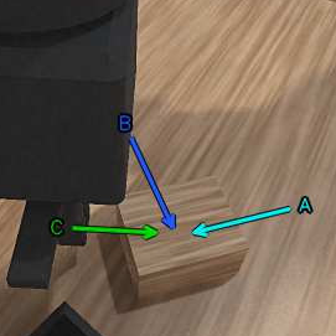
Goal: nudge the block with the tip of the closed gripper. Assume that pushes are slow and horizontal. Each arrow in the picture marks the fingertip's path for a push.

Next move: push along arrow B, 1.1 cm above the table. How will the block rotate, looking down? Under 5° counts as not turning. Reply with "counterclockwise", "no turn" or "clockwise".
no turn

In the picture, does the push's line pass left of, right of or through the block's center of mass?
Through it

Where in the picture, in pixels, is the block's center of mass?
[177, 235]

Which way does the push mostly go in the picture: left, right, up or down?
down

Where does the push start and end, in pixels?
From [131, 138] to [172, 226]
